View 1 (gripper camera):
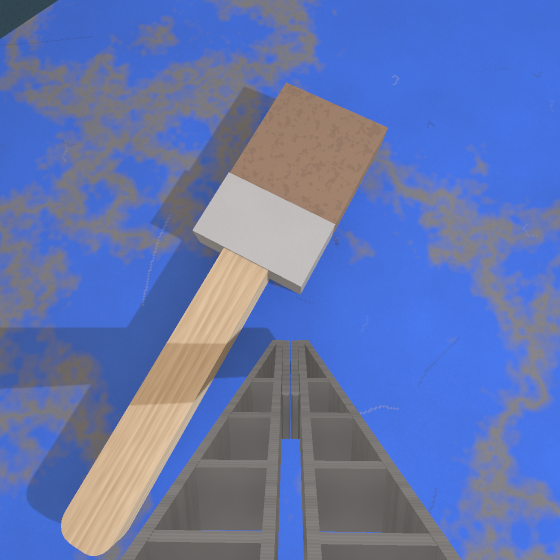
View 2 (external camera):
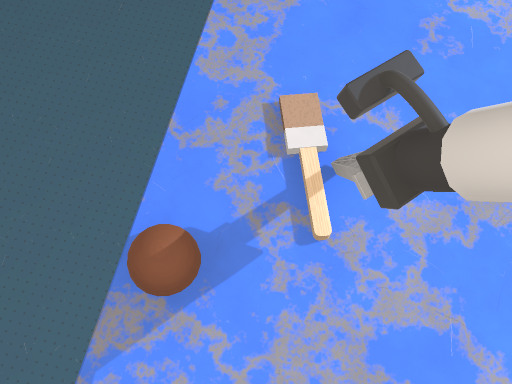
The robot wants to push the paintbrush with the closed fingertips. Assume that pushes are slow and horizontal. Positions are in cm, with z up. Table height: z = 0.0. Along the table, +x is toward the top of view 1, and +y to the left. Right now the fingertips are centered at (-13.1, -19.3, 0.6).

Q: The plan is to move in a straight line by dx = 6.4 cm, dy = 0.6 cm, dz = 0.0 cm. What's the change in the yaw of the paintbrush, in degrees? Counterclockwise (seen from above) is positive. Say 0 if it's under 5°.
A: 20
